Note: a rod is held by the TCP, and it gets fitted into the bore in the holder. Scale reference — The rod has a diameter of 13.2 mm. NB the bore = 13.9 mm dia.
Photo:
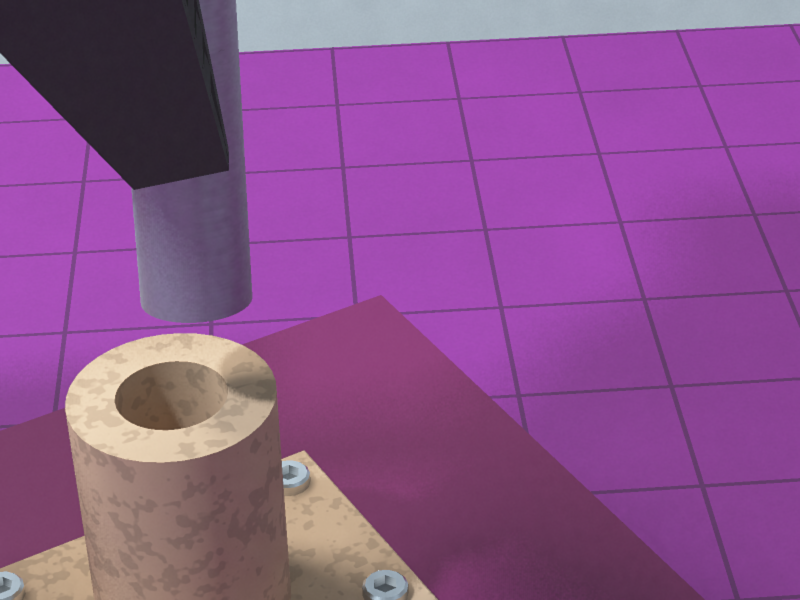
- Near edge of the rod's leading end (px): [200, 322]
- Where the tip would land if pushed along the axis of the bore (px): [206, 393]
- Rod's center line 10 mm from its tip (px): [191, 221]
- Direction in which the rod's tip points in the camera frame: [0.02, 0.91, 0.41]
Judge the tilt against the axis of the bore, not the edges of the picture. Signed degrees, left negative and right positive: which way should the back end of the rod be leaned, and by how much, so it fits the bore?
-2°
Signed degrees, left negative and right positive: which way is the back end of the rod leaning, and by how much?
+2°
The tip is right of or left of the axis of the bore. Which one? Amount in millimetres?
Right, 4 mm
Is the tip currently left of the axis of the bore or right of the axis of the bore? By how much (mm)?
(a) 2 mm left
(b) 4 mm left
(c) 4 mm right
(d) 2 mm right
c
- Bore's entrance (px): [171, 394]
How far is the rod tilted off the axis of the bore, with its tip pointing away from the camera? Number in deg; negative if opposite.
-10
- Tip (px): [196, 299]
